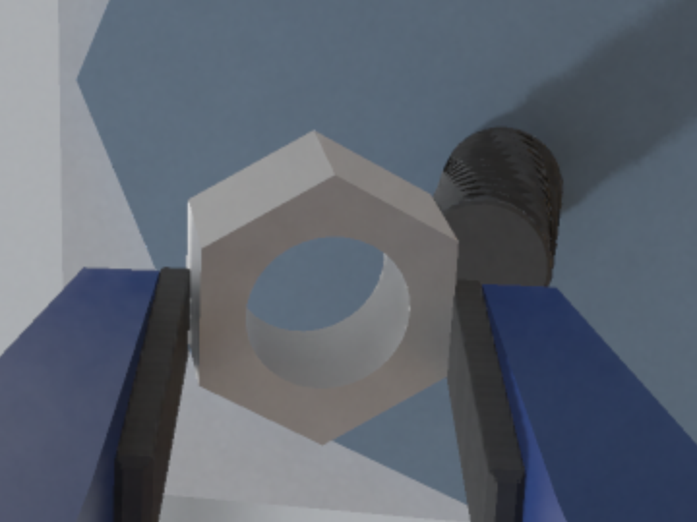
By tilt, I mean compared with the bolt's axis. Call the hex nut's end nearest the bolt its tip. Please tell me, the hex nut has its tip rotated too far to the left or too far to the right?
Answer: Too far to the left.
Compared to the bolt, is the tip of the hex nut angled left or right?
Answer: Left.
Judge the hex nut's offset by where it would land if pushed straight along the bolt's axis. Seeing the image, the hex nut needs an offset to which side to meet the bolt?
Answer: The right
